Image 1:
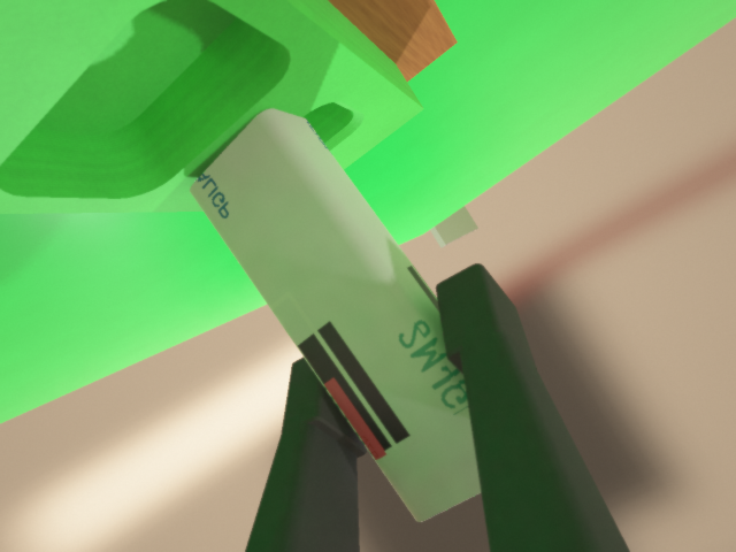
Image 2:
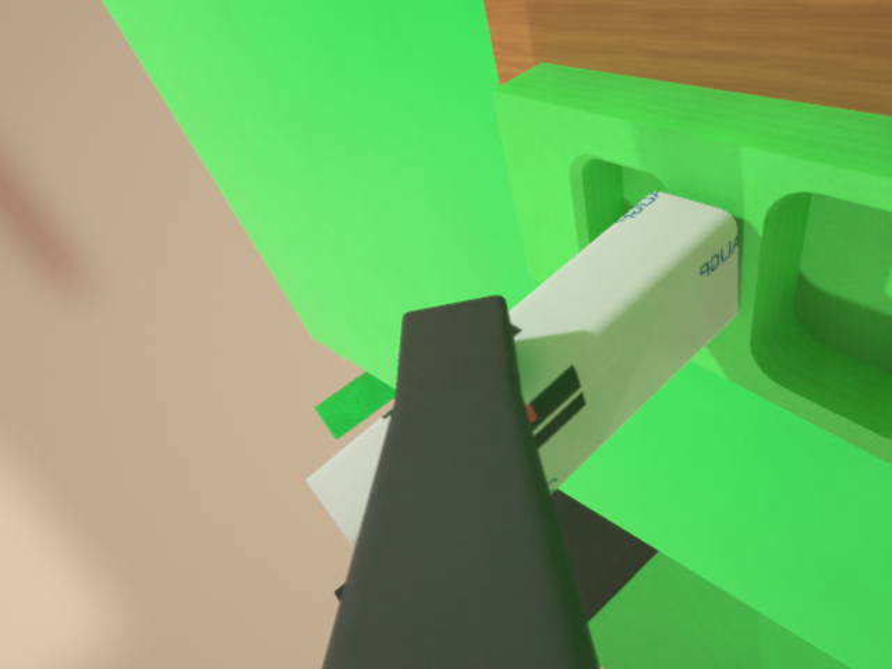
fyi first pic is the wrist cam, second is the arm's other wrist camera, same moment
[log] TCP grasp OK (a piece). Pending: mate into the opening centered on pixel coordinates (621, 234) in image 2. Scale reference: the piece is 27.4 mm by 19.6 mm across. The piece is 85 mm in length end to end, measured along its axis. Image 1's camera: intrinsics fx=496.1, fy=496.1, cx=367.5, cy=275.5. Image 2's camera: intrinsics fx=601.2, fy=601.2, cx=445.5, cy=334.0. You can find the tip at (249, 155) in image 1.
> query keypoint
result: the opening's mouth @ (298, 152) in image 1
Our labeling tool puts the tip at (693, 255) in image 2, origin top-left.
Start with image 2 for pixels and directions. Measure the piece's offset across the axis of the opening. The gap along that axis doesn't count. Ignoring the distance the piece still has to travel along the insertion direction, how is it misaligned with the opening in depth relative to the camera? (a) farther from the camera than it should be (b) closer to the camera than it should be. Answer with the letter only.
b
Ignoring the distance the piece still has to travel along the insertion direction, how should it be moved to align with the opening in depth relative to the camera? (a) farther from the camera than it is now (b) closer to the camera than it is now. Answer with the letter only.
a
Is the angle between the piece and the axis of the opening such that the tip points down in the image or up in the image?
up
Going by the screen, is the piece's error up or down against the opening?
The error is down on the screen.
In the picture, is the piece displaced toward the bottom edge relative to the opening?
Yes
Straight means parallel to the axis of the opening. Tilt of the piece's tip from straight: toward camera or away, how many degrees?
Toward, 4°
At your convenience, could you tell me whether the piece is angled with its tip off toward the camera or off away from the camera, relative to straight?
Toward
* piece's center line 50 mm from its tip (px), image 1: (378, 336)
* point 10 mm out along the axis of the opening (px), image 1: (317, 184)
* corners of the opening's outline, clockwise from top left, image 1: (225, 185), (325, 103), (363, 121), (277, 189)
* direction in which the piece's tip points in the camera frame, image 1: [-0.58, -0.81, 0.10]
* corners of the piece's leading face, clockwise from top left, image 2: (646, 187), (737, 213), (738, 321), (659, 288)
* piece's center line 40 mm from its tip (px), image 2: (555, 379)
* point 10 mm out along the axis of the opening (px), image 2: (590, 256)
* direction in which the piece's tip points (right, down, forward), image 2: [0.75, -0.61, 0.26]
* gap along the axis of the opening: 1 mm
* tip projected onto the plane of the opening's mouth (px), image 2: (697, 252)
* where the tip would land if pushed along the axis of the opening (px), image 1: (246, 150)
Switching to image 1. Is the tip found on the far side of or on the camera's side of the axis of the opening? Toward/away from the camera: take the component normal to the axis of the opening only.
camera's side
